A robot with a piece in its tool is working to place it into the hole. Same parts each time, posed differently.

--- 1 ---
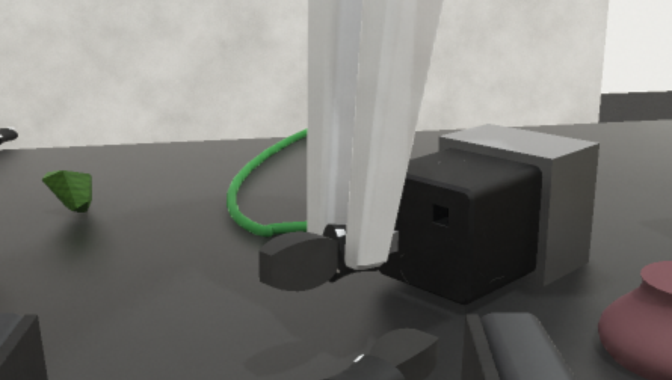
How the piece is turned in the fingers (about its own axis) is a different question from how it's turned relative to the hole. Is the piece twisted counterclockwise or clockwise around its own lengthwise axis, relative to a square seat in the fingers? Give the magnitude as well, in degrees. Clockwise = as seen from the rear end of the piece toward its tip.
counterclockwise, 5 degrees

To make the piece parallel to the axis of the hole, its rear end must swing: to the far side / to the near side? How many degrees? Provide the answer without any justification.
near side, 1 degree

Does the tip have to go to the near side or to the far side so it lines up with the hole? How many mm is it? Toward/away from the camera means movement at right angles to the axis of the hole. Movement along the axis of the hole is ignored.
far side, 1.3 mm
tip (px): (391, 239)
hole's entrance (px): (440, 215)
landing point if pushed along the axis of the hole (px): (445, 219)

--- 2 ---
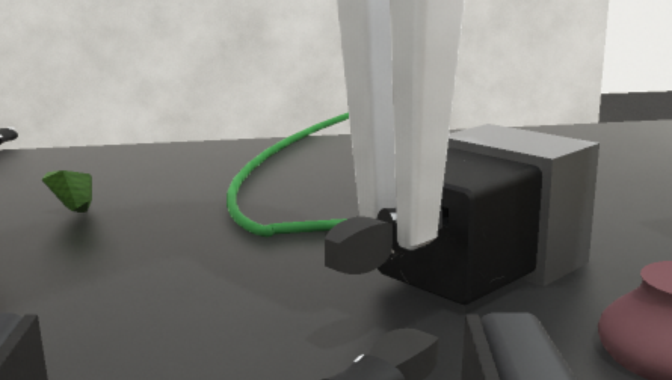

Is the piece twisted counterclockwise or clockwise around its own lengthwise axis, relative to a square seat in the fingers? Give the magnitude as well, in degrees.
clockwise, 1 degree

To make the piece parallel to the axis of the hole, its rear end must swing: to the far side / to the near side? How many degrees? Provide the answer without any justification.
0 degrees

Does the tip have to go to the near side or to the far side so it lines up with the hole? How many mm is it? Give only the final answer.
0.0 mm
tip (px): (435, 217)
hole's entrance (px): (440, 215)
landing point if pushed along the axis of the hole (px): (440, 215)

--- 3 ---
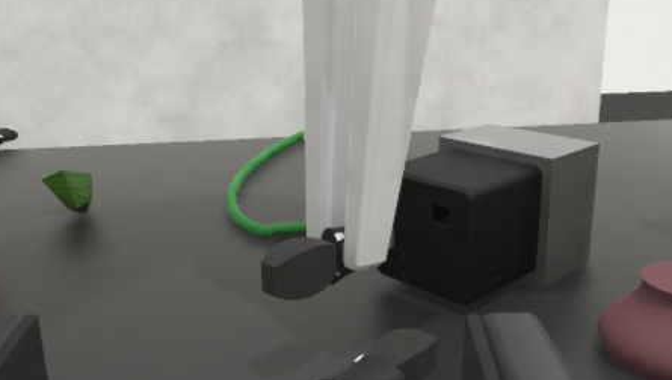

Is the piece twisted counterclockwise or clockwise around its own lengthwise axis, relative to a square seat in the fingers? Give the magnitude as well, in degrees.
0 degrees

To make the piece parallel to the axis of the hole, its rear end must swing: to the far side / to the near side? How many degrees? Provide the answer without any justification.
0 degrees

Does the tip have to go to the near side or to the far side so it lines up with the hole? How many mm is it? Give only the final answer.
0.0 mm
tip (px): (387, 235)
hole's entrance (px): (440, 215)
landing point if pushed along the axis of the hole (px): (440, 215)

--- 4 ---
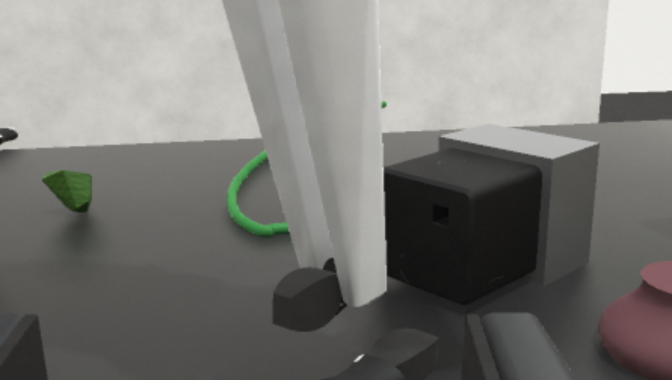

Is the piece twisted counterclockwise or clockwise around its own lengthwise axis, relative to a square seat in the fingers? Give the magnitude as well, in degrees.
counterclockwise, 1 degree

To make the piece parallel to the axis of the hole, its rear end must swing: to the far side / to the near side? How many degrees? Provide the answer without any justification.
far side, 11 degrees

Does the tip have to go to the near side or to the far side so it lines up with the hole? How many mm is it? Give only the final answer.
near side, 3.4 mm
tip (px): (378, 265)
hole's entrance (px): (440, 215)
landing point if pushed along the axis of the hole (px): (440, 240)

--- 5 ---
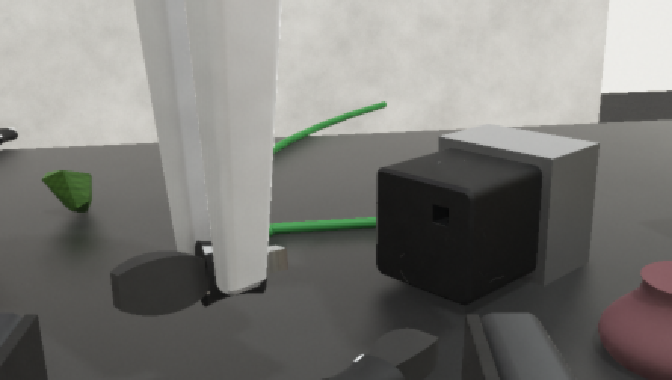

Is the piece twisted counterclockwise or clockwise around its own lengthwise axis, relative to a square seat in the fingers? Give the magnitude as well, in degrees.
counterclockwise, 9 degrees

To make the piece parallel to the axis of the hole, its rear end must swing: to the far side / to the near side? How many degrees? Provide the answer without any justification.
near side, 7 degrees

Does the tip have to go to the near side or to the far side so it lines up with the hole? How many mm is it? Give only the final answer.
near side, 1.2 mm
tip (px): (282, 257)
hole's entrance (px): (440, 215)
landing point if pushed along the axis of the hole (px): (433, 204)

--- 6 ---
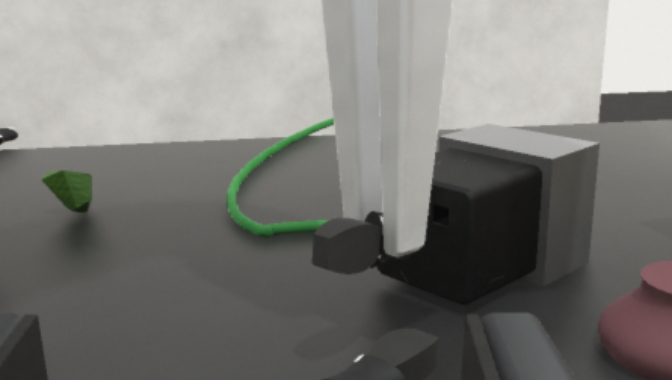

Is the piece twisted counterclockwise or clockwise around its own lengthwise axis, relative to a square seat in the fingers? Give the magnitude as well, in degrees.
0 degrees

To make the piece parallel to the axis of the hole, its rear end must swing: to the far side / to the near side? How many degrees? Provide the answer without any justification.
far side, 8 degrees

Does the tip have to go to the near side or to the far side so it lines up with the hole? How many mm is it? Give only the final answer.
near side, 0.9 mm
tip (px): (419, 229)
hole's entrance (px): (440, 215)
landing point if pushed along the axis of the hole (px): (440, 221)

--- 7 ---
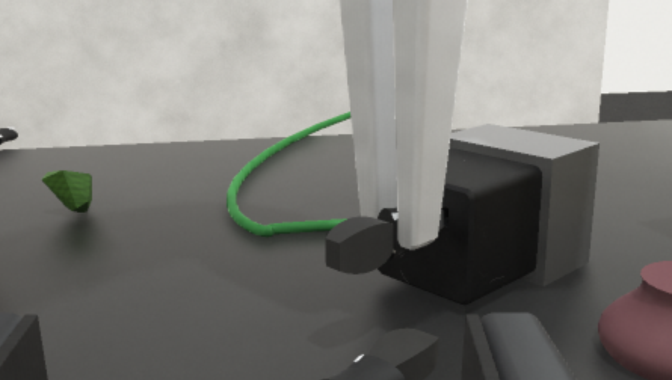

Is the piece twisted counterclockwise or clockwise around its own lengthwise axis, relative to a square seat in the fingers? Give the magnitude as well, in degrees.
0 degrees

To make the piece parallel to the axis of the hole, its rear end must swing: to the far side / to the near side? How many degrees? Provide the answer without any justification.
0 degrees

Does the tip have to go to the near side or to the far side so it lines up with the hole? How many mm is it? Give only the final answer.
0.0 mm
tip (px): (436, 216)
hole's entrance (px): (440, 215)
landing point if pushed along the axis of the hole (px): (440, 215)

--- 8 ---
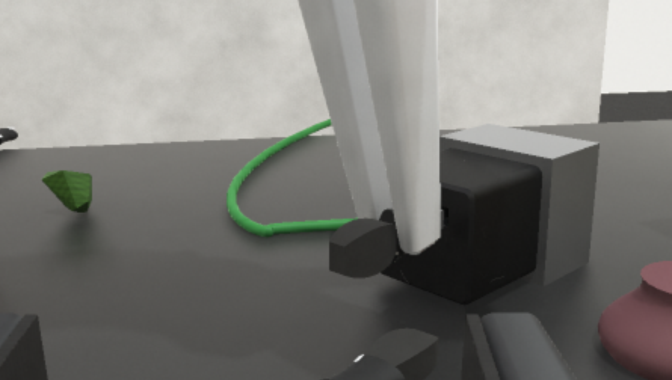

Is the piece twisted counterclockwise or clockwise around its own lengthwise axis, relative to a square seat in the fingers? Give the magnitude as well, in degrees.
0 degrees

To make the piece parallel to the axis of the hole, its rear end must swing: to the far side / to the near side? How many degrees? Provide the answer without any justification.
far side, 3 degrees

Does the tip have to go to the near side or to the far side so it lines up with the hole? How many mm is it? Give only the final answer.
far side, 3.6 mm
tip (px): (436, 217)
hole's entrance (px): (440, 215)
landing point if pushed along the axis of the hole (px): (449, 212)
